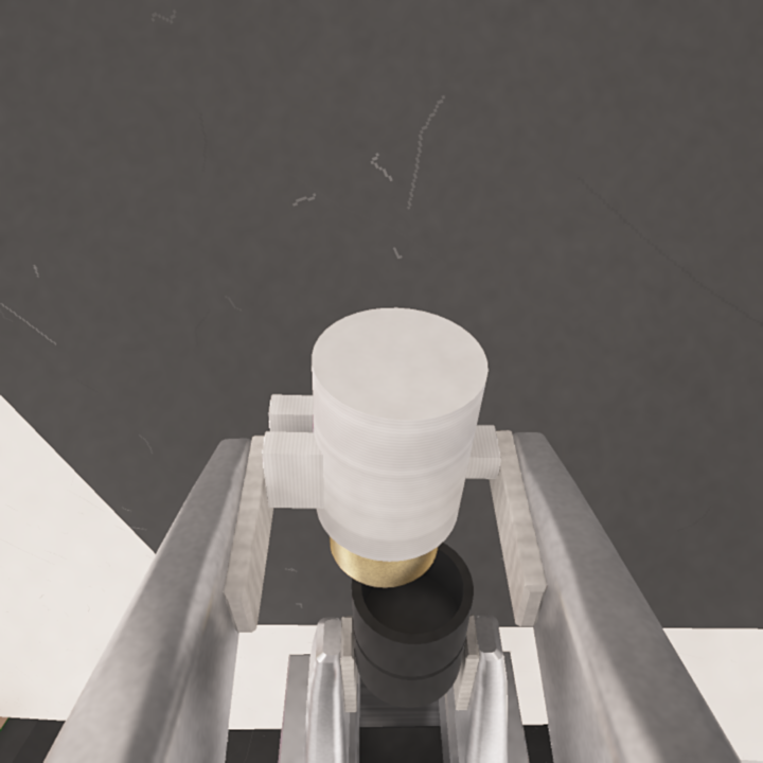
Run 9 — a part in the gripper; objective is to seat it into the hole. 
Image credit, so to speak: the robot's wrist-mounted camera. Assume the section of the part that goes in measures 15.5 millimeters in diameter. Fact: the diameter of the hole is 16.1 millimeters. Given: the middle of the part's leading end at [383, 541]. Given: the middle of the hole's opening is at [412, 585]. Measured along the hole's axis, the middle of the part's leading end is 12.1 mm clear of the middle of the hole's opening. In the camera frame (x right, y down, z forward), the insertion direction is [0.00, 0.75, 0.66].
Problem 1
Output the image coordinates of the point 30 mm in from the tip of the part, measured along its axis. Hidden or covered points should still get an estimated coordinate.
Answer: [397, 385]

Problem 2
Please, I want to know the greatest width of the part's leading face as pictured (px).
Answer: 102 px

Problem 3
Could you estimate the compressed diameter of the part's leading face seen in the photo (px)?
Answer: 86 px

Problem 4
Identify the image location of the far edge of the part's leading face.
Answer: [385, 500]

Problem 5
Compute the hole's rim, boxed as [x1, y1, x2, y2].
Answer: [361, 542, 463, 633]

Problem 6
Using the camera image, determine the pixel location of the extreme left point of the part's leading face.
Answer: [332, 537]

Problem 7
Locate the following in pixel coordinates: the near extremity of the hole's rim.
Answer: [411, 634]

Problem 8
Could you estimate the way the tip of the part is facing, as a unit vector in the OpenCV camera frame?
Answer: [-0.05, 0.75, 0.66]

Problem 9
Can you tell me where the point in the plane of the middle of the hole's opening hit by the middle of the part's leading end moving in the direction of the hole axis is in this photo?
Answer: [383, 586]

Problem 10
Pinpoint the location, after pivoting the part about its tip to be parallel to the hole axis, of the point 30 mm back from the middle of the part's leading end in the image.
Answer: [384, 385]

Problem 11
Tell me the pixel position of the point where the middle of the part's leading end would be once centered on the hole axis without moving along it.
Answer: [415, 540]

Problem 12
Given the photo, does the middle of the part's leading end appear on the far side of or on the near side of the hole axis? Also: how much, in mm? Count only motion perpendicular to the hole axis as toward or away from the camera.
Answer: near side, 0.4 mm

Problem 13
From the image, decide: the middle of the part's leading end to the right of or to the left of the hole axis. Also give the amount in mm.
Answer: left, 4.6 mm

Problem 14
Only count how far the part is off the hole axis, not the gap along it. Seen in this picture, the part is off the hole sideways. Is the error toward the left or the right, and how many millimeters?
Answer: Toward the left, 4.6 mm

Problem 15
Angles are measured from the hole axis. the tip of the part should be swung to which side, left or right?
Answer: right

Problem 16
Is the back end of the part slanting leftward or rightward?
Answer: It slants rightward.
